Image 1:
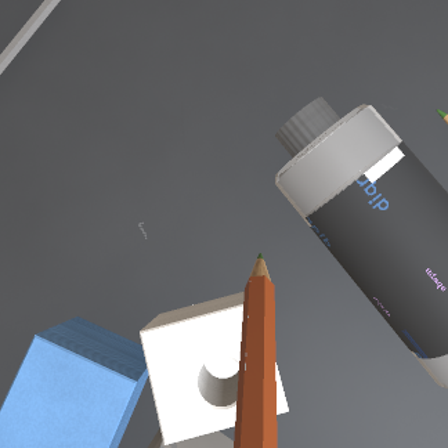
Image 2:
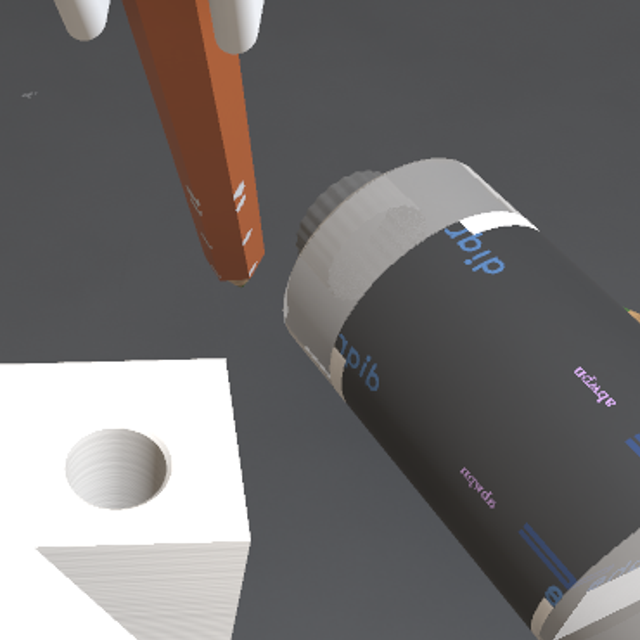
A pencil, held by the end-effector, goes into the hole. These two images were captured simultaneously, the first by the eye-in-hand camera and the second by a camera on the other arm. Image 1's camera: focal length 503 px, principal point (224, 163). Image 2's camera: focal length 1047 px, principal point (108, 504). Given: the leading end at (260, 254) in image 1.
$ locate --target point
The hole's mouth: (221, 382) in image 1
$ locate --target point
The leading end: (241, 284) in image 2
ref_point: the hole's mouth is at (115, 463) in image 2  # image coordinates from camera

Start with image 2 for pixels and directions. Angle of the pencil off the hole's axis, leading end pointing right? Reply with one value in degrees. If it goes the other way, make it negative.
8
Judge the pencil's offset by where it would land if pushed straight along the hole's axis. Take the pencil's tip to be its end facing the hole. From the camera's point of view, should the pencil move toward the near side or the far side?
Toward the near side.
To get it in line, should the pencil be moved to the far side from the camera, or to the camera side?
To the camera side, 36.7 mm.
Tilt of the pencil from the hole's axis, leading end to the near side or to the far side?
far side
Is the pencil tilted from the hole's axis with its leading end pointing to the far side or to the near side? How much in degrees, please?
33° to the far side
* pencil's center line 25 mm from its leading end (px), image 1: (258, 306)
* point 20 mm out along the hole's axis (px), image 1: (219, 401)
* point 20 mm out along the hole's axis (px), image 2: (116, 366)
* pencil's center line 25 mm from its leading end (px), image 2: (230, 236)
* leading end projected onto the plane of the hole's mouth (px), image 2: (240, 293)
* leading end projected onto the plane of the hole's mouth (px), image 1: (260, 254)
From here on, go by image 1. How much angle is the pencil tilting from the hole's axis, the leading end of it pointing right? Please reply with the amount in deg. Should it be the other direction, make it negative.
4
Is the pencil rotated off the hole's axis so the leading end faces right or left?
right
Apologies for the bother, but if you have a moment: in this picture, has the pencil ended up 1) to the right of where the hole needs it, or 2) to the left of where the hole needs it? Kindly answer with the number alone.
1
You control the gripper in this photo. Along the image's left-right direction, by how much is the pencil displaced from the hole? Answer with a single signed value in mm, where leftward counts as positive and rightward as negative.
-12.3 mm
